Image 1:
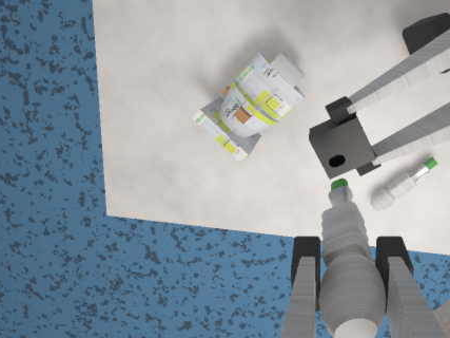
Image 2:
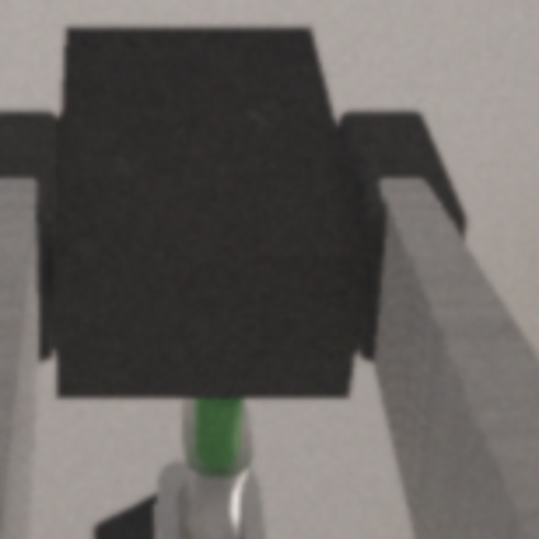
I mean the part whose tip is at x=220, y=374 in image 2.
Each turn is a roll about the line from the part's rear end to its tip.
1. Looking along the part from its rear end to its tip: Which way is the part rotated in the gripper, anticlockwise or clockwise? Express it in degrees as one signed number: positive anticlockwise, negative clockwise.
26
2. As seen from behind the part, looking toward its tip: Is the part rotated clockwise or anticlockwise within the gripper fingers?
Anticlockwise
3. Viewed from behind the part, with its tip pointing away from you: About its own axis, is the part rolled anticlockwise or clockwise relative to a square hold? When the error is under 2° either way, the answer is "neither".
Anticlockwise
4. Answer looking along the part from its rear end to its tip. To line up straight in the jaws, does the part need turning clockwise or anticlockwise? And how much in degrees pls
26° clockwise
